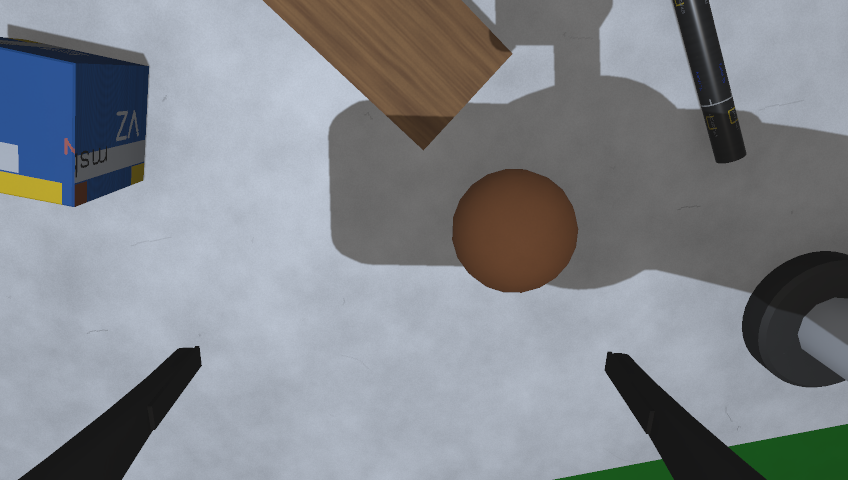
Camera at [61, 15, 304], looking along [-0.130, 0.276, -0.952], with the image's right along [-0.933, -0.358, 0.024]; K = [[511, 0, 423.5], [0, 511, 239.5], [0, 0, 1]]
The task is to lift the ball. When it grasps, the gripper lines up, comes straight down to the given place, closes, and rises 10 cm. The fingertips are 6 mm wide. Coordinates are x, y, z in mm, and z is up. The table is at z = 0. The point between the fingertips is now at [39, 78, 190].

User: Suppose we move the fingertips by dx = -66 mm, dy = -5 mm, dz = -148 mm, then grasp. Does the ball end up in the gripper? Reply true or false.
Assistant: true

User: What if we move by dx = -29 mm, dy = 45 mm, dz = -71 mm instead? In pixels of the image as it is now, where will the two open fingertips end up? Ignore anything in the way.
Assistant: [311, 377] and [555, 380]
